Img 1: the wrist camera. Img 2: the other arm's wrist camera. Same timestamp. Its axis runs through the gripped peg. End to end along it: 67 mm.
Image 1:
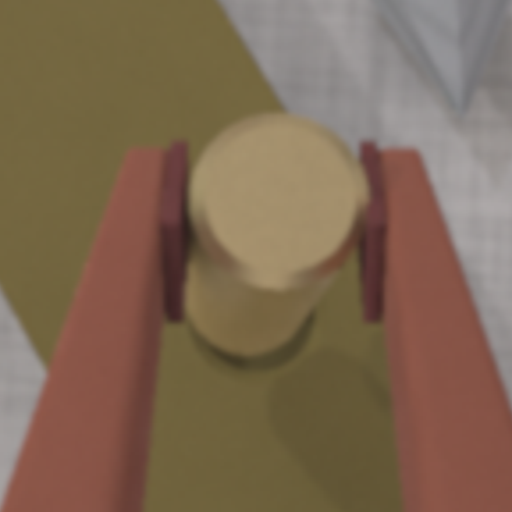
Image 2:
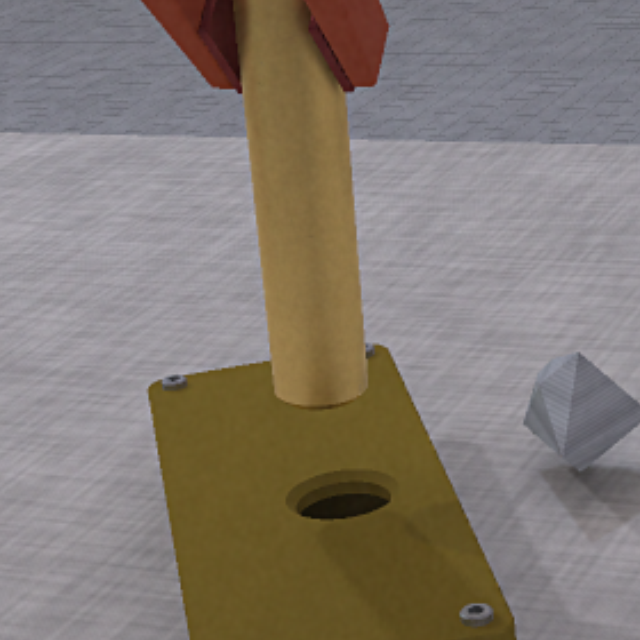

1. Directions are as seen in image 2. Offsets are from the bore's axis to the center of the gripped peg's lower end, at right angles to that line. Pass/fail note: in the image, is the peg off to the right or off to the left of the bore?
Off to the left
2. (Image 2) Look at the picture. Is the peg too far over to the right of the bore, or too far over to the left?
left
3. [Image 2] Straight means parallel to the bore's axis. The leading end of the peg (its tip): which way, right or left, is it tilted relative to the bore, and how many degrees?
Left, 3°
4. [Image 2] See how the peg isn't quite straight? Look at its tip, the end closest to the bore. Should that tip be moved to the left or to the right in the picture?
Right
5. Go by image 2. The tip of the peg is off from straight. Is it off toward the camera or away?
away
